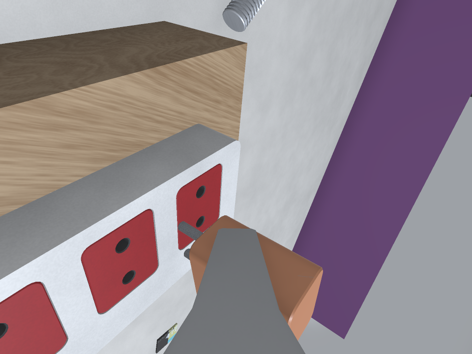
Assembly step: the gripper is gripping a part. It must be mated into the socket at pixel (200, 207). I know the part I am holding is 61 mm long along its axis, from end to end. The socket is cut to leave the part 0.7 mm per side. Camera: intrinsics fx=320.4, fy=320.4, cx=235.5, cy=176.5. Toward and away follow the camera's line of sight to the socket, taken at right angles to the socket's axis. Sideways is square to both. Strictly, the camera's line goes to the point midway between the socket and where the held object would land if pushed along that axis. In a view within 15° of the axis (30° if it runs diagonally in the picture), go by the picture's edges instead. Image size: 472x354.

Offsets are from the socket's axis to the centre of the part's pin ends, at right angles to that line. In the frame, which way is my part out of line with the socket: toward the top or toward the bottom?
bottom
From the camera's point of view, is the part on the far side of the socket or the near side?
The near side
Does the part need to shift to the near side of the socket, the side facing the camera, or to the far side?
far
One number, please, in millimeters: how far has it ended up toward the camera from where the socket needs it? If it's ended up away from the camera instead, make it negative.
+3 mm
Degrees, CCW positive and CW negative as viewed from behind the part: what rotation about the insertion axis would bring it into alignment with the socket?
-7°
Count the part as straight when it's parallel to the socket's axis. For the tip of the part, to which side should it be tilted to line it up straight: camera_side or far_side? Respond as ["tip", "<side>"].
["tip", "camera_side"]
